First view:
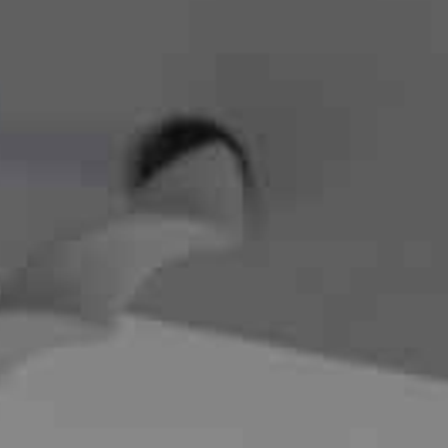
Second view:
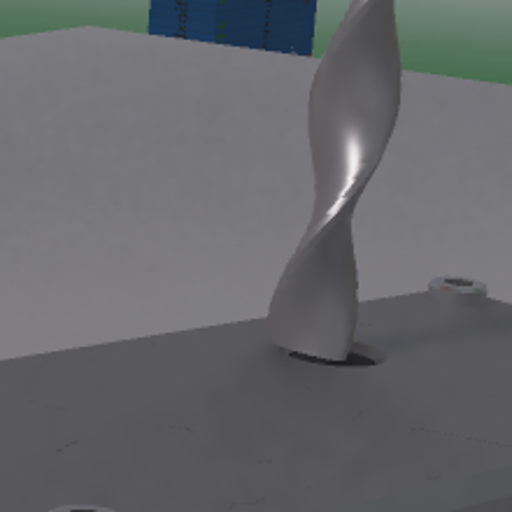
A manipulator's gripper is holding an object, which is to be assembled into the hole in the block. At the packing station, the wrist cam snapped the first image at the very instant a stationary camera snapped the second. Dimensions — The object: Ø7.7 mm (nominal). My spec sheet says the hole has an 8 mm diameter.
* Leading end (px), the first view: (221, 190)
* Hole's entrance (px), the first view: (185, 174)
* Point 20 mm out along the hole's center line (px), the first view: (83, 276)
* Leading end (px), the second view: (306, 349)
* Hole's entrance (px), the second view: (333, 351)
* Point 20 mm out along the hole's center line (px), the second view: (356, 128)
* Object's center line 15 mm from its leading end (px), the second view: (338, 182)
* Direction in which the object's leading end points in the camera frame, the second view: [-0.16, 0.96, 0.22]
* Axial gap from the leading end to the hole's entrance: 0.4 mm
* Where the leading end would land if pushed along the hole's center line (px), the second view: (305, 354)
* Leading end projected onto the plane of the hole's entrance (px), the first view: (223, 188)
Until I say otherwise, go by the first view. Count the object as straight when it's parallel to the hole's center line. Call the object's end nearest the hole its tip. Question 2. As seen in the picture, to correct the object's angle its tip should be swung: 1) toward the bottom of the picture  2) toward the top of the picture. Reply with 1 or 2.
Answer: 2
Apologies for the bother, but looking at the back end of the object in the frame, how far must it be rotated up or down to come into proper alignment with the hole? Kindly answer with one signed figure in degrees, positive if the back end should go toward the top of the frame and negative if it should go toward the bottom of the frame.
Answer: -2°
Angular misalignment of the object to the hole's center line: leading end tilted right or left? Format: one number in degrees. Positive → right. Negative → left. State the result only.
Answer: +6
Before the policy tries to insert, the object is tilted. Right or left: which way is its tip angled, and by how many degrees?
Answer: Right, 6 degrees
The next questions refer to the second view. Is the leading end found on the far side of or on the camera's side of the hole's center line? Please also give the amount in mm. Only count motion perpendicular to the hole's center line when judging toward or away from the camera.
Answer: 1.8 mm to the camera's side
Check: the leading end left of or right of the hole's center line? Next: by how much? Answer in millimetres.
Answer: 2.4 mm left
